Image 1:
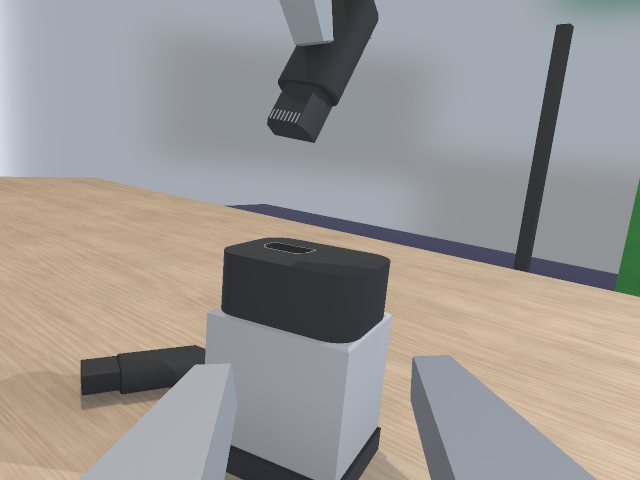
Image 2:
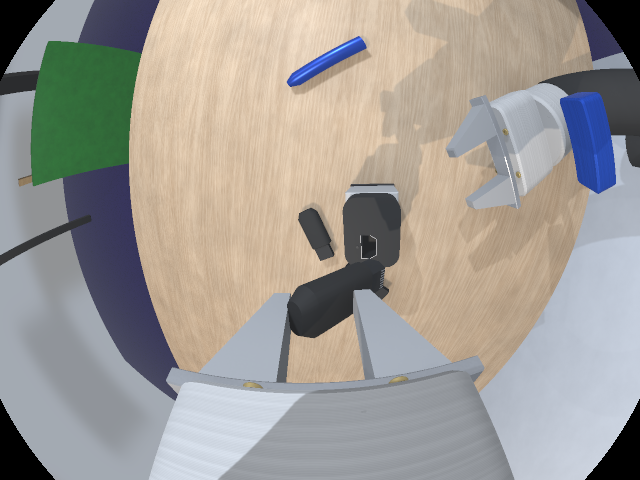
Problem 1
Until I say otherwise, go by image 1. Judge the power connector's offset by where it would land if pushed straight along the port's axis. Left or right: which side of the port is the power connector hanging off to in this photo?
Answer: left

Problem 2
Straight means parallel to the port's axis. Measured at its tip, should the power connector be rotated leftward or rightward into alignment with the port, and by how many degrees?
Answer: Rightward, 21°

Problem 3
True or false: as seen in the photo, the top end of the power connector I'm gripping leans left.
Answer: False

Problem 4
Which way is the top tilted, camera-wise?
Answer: Away from the camera.

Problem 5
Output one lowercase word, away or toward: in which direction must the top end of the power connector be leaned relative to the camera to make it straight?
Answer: toward

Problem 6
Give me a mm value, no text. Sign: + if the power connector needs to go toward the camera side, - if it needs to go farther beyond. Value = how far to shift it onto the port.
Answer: -5

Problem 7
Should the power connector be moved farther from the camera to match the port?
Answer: Yes

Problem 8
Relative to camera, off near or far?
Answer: Near
